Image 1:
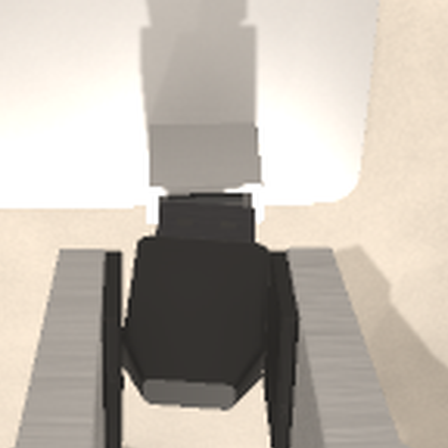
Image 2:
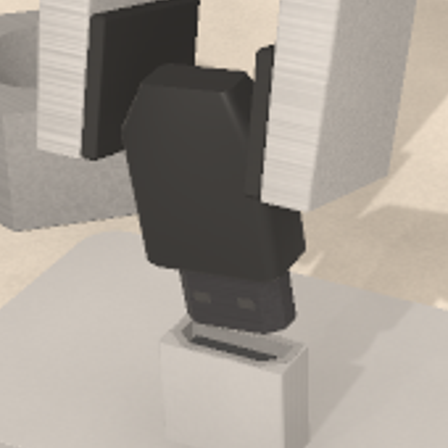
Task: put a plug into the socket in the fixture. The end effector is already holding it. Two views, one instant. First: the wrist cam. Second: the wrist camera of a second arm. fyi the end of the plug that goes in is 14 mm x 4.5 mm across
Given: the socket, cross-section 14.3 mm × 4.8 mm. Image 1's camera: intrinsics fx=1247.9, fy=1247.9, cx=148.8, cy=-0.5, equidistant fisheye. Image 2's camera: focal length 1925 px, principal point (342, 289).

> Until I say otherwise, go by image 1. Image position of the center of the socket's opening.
(205, 205)

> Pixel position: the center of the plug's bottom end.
(208, 213)

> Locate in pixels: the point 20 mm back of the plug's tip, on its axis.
(197, 318)

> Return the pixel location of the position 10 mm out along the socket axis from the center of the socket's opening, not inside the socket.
(208, 252)

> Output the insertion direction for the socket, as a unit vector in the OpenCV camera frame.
[0.00, -0.54, 0.84]

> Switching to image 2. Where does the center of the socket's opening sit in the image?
(233, 342)

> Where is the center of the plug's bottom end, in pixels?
(238, 320)

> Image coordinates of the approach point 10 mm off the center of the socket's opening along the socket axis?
(231, 272)

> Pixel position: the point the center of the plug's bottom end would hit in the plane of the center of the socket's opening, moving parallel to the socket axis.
(238, 339)

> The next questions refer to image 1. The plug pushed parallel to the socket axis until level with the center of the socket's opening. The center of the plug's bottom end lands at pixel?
(207, 200)

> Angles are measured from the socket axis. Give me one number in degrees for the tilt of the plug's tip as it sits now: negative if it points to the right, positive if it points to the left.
-7°

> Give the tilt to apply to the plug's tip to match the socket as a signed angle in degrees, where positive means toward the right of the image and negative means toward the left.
-7°

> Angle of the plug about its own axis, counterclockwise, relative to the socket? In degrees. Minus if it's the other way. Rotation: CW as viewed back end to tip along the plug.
-1

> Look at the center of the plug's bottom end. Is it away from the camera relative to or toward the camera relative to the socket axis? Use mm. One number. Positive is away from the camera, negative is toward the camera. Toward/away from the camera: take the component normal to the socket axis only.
-0.9

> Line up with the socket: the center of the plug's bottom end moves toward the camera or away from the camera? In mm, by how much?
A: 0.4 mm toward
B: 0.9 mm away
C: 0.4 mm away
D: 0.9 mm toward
B

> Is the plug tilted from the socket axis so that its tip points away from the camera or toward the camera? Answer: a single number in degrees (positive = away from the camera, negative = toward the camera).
-3

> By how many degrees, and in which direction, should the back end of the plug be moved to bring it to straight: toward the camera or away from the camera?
3°, toward the camera

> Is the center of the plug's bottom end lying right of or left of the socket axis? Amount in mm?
0.3 mm right

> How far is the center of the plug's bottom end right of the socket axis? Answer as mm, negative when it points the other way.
0.3
